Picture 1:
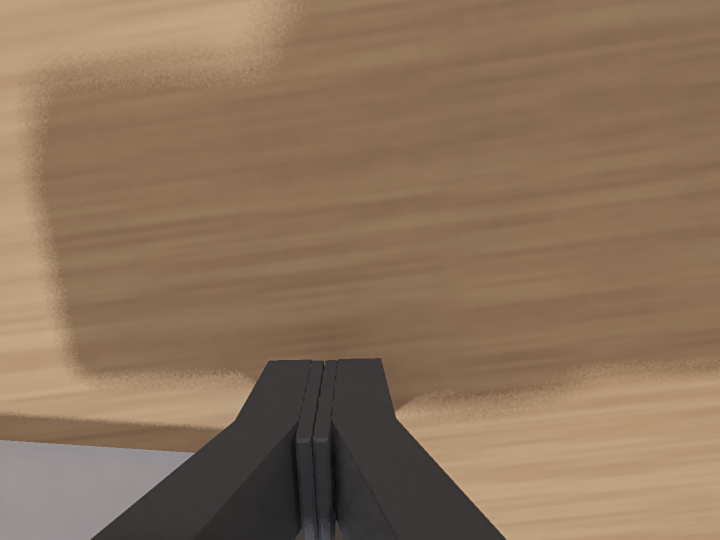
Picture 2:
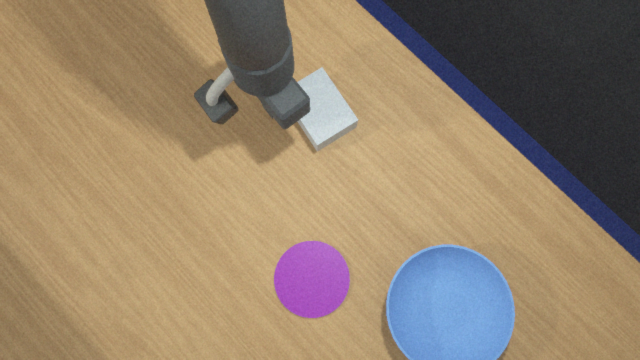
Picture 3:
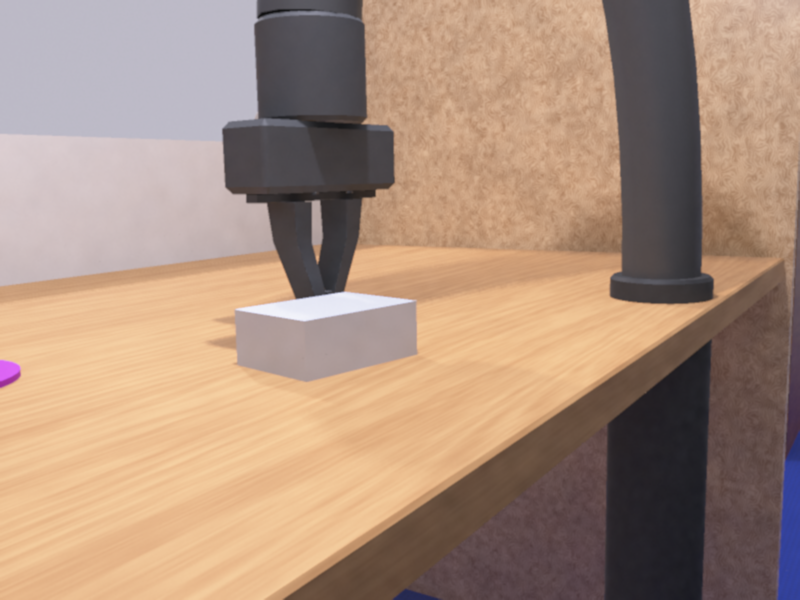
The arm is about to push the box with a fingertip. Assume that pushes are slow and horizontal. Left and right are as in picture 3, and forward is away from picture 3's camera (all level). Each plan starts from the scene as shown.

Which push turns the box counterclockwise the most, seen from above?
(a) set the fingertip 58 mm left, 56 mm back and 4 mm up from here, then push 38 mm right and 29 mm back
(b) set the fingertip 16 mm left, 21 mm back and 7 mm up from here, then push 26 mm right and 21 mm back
(a)
